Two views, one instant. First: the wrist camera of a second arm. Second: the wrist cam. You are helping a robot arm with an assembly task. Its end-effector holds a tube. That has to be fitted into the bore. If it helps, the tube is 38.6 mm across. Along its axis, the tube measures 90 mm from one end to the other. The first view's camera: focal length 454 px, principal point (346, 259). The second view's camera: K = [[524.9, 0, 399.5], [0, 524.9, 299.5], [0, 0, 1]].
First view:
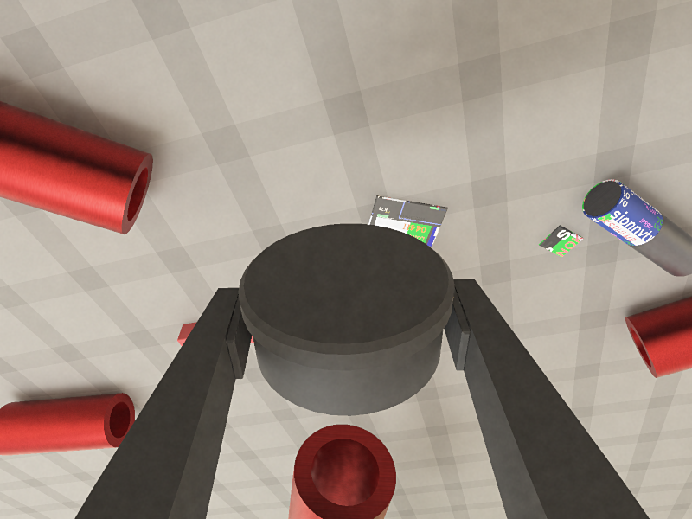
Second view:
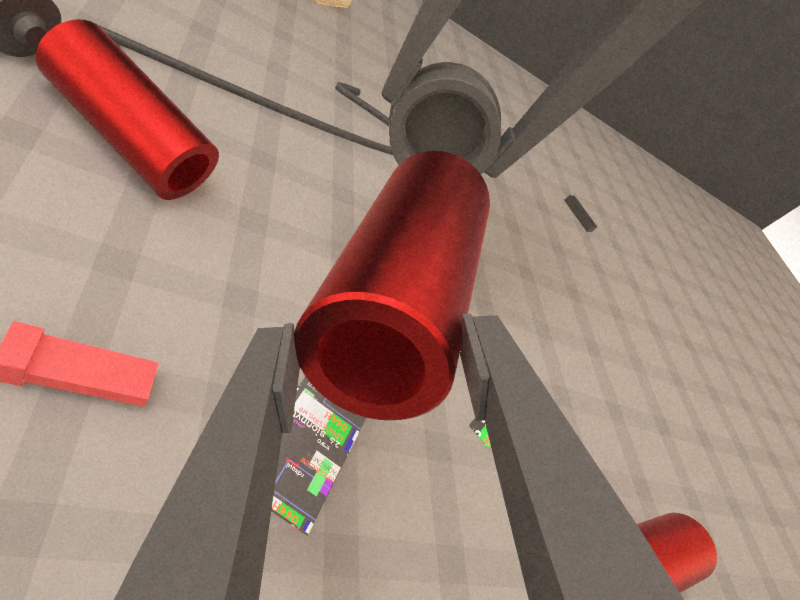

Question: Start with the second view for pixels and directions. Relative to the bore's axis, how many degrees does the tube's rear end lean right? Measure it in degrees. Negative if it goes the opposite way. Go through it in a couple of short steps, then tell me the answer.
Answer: Tip at (436, 202)
50 mm back along its center line: (407, 273)
If it were straight, that would be at (436, 280)
The difference has a component of 28.1 px left
At about 3.44 px/mm, that's 28.1 / 3.44 = 8.2 mm
Its rear end leans asin(8.2 / 50) = 9° that way, so its tip points right
Final answer: -9

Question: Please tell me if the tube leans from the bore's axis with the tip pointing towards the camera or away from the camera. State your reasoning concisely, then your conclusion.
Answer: Tip at (436, 202)
50 mm back along its center line: (407, 273)
If it were straight, that would be at (436, 280)
The difference has a component of 6.2 px towards the camera
At about 2.83 px/mm, that's 6.2 / 2.83 = 2.2 mm
Its rear end leans asin(2.2 / 50) = 3° that way, so its tip points away from the camera
Final answer: Away
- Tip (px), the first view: (345, 470)
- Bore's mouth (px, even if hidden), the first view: (348, 340)
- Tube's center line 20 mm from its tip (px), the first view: (339, 495)
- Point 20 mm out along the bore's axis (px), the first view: (350, 387)
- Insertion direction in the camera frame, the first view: [-0.03, -0.83, -0.55]
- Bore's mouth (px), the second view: (444, 136)
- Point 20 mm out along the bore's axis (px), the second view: (445, 153)
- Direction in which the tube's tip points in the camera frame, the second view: [0.22, -0.56, 0.80]
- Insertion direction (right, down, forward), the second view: [0.06, -0.60, 0.79]
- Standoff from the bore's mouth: 67.8 mm
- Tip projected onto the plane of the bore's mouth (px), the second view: (437, 136)
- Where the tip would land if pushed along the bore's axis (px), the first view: (338, 336)

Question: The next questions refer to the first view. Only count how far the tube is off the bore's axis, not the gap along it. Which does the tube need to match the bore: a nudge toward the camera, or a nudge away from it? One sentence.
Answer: It needs a nudge toward the camera.
